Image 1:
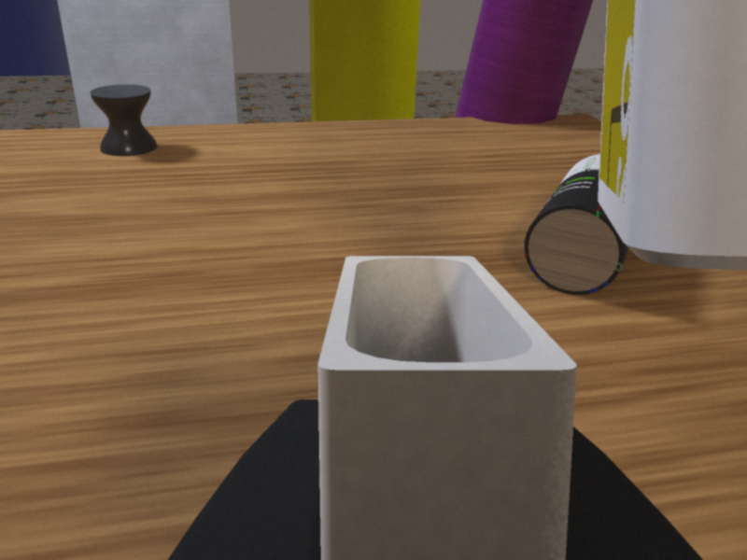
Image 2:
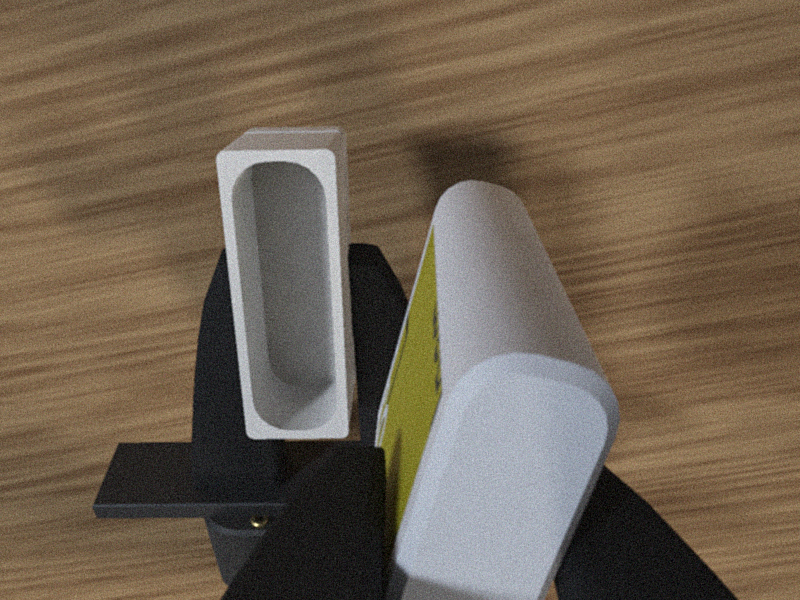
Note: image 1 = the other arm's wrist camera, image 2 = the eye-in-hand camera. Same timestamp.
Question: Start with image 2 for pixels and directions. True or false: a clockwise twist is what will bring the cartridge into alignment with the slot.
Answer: False
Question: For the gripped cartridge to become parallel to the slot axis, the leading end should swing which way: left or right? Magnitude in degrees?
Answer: Left, 1.0°
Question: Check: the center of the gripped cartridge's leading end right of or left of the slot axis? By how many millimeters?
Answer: Right, 31 mm
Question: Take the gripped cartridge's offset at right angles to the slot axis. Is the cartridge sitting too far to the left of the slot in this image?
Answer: No
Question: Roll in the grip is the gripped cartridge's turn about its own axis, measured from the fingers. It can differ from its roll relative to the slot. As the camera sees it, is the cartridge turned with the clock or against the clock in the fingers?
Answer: with
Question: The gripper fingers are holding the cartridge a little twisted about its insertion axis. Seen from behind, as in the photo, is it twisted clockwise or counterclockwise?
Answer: Clockwise
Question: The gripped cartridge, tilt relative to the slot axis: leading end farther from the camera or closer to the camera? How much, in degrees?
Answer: Closer, 1.3°
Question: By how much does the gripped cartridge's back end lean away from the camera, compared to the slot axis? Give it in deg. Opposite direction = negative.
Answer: 1.3
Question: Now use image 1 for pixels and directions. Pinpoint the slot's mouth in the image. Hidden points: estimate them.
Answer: (422, 292)
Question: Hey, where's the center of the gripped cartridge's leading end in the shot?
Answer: (676, 228)
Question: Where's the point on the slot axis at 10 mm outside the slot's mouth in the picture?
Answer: (423, 212)
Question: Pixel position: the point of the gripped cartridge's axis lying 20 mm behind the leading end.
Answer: (688, 57)
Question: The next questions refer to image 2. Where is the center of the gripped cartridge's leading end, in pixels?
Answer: (447, 323)
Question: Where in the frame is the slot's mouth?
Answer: (287, 306)
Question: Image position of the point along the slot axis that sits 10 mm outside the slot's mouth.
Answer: (279, 326)
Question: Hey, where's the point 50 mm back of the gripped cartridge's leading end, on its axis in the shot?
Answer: (460, 498)
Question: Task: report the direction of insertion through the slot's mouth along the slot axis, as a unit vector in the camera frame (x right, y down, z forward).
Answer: [0.01, -0.38, 0.93]
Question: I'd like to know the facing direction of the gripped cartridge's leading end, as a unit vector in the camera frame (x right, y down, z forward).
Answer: [0.03, -0.39, 0.92]
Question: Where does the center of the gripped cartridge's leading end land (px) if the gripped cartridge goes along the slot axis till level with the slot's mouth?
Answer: (445, 306)
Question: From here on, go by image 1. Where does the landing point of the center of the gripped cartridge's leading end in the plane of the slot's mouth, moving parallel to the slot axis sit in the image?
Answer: (670, 293)
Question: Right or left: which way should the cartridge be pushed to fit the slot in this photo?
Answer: It should be pushed to the left.
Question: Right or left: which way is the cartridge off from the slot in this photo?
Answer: It's off to the right.
